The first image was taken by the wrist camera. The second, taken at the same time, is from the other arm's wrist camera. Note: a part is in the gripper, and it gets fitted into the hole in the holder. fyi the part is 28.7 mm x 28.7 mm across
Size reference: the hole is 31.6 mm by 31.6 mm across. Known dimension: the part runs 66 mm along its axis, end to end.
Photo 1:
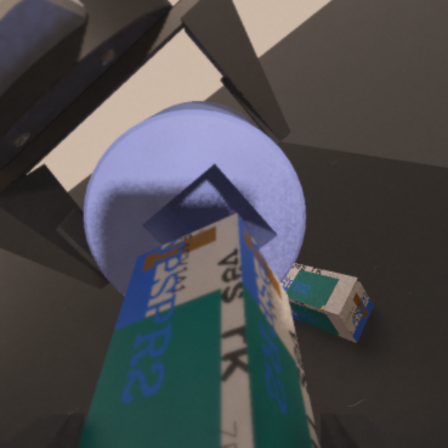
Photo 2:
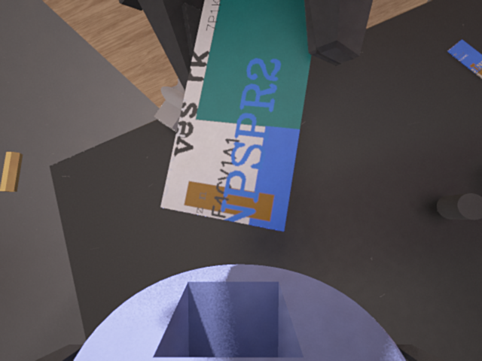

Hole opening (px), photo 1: (209, 230)
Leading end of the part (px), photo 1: (213, 275)
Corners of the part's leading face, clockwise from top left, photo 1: (137, 256), (237, 212), (287, 294), (193, 328)
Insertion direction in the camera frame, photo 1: [0.03, -0.19, 0.98]
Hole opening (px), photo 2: (231, 310)
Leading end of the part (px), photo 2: (233, 217)
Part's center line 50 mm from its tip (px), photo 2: (262, 54)
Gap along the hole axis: 26 mm
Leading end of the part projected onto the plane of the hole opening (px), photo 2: (233, 305)
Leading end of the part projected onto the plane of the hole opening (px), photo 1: (212, 235)
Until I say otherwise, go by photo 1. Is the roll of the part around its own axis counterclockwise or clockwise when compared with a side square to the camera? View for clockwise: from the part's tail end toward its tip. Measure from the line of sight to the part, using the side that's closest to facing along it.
Counterclockwise
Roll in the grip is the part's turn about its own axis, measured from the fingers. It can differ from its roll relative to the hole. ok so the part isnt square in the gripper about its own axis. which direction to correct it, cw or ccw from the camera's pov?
cw
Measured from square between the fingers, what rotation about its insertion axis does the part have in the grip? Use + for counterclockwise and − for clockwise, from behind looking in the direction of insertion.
29°
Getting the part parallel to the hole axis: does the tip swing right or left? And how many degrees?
Left, 2 deg
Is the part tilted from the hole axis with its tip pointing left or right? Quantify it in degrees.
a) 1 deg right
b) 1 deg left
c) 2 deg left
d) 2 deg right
d
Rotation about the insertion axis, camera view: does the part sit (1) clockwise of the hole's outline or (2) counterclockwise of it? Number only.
1
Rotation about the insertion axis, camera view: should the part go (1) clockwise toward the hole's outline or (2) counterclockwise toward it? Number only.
2
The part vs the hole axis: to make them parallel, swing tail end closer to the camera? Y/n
Yes
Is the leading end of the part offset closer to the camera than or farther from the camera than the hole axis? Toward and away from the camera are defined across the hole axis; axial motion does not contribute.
Farther
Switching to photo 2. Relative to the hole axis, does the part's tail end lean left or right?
Right
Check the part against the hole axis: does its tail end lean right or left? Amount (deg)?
Right, 10 deg
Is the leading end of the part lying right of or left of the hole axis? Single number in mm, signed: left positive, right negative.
-1
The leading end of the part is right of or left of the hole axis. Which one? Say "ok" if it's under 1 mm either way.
ok
